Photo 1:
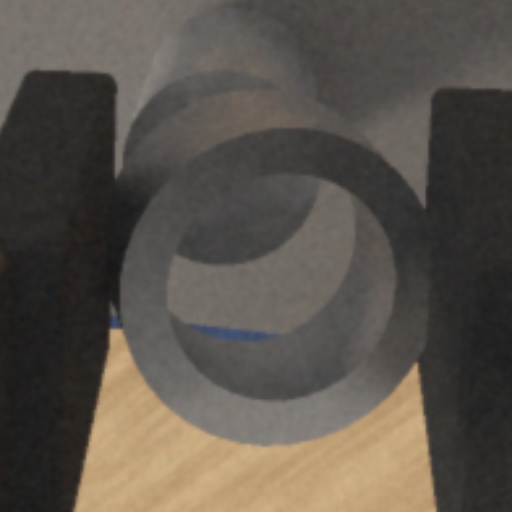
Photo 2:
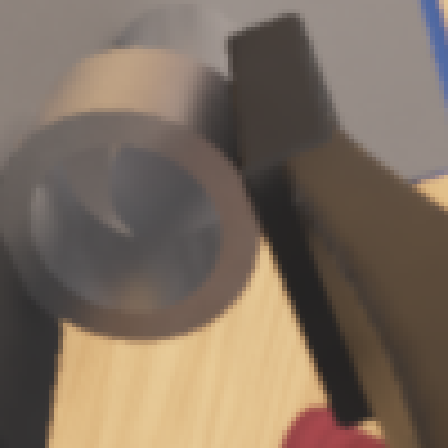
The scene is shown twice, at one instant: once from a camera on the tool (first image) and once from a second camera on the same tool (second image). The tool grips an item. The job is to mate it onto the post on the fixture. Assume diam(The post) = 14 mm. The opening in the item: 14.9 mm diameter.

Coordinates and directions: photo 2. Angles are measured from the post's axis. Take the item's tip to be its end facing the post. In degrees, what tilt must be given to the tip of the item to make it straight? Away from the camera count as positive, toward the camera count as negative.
+3°
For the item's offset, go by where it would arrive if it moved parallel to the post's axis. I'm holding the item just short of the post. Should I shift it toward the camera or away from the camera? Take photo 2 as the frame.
I should shift it away from the camera.
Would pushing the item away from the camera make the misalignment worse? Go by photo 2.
No
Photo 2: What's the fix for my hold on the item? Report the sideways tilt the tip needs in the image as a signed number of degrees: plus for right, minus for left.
-11°
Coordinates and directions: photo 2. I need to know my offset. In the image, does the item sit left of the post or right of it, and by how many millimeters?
Left of it, 3.3 mm
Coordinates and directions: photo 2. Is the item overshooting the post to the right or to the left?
left
